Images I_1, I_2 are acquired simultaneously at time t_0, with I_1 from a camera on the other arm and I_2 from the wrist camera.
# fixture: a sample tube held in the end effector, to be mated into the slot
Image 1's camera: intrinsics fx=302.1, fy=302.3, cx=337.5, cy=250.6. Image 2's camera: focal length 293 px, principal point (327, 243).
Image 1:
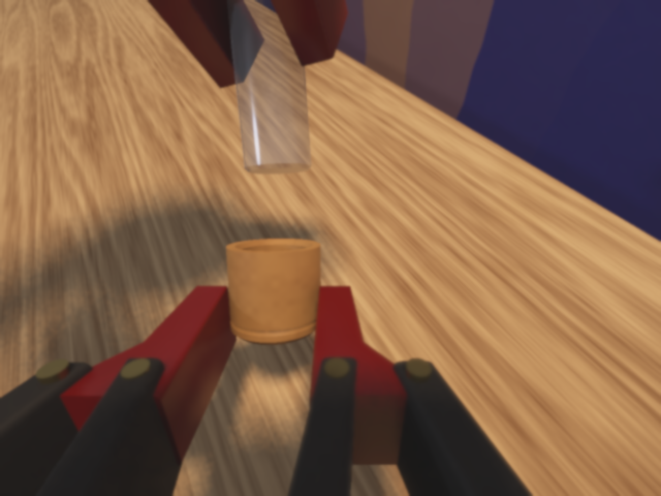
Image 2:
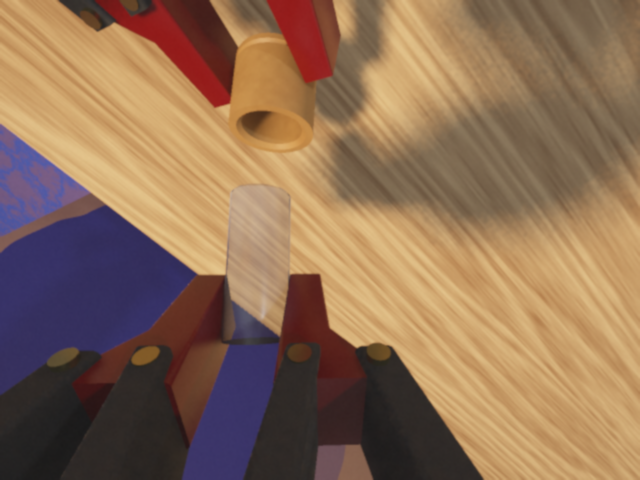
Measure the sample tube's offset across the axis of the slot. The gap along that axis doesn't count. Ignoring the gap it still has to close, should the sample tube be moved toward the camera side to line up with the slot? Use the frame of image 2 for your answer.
Yes
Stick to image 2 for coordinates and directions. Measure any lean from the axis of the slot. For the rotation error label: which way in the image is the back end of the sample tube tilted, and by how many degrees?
Right, 3.1°
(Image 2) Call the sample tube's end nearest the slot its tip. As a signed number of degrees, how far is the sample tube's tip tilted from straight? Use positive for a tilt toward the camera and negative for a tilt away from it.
-1.7°
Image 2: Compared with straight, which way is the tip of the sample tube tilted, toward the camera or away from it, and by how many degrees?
Away from the camera, 1.7°
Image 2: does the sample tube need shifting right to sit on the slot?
yes
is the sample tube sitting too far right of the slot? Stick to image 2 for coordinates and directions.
no
